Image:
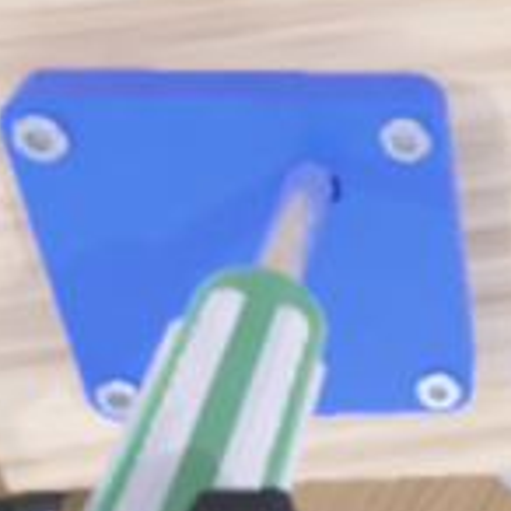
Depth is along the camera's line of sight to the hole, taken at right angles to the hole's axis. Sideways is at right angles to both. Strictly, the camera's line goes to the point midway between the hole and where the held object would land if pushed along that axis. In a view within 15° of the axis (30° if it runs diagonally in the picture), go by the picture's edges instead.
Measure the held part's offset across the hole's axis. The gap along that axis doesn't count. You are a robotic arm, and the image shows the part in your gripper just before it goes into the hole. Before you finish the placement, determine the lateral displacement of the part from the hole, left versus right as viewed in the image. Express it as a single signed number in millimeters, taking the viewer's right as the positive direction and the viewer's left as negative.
-1 mm
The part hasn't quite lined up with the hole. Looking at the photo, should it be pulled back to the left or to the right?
It should be pulled back to the right.
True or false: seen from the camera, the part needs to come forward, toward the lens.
False
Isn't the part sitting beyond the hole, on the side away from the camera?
No
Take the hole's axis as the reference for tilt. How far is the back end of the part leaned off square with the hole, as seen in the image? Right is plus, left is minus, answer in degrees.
-2°
